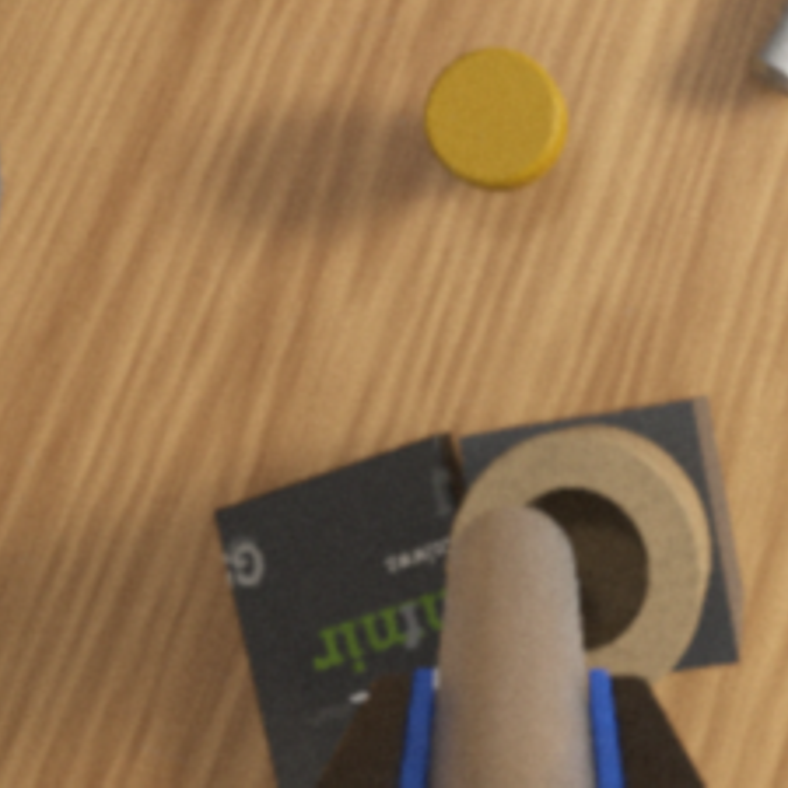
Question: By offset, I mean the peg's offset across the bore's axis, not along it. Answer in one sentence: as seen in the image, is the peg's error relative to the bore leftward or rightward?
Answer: Its error is leftward.

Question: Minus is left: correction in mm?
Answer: 6.1 mm

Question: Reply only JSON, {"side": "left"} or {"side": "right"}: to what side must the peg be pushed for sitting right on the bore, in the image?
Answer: {"side": "right"}

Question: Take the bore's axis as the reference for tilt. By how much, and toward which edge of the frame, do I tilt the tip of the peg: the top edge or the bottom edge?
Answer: 16.9° toward the bottom edge

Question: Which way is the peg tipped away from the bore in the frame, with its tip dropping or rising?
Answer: rising

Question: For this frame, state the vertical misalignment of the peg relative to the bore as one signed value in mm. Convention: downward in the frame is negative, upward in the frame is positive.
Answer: +1.7 mm

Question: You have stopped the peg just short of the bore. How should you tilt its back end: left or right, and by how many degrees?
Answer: Left, 8.9°

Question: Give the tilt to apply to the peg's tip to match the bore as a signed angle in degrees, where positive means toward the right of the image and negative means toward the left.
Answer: +8.9°

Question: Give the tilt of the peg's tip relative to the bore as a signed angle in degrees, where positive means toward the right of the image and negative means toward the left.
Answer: -8.9°
